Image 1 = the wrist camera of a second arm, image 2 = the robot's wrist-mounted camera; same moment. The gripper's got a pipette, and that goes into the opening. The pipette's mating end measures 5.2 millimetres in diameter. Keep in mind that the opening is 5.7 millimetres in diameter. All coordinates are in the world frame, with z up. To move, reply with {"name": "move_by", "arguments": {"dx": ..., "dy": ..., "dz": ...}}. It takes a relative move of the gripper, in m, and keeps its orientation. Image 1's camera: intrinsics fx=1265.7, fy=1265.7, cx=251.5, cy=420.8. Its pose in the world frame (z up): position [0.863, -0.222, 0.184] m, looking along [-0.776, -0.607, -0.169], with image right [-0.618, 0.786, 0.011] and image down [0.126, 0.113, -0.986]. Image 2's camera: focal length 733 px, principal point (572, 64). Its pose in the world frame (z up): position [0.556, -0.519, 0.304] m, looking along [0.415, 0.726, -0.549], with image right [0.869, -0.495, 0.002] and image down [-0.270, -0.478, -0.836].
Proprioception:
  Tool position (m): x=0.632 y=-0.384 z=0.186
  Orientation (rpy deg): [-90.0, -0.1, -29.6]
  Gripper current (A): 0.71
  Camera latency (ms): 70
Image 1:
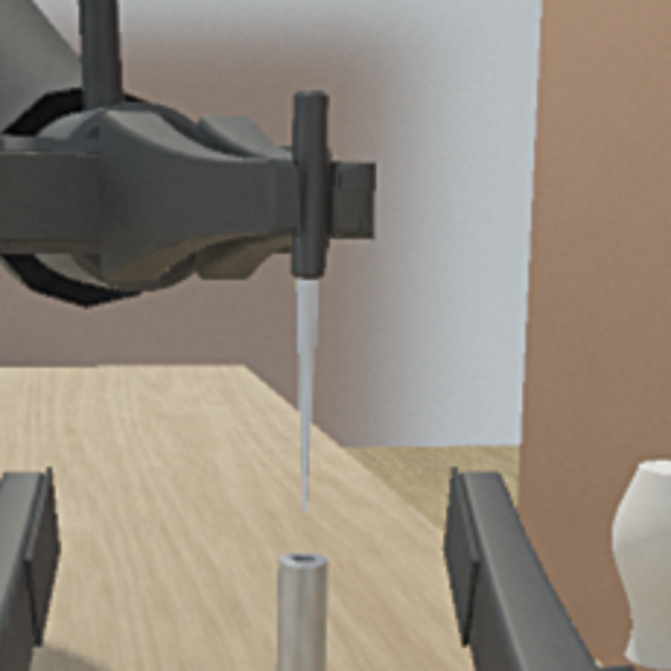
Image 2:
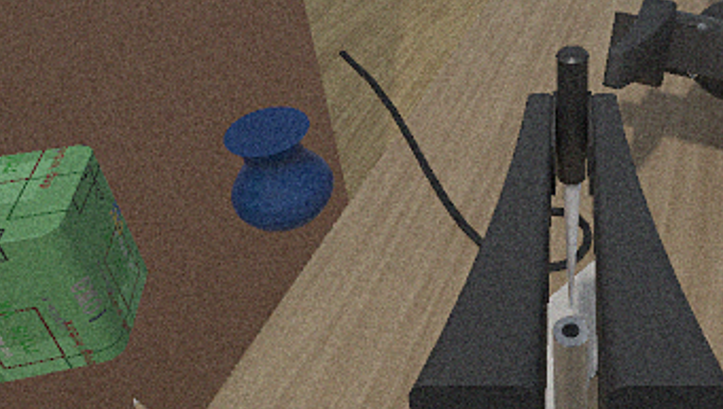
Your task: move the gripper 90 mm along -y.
{"name": "move_by", "arguments": {"dx": 0.000, "dy": -0.090, "dz": 0.000}}
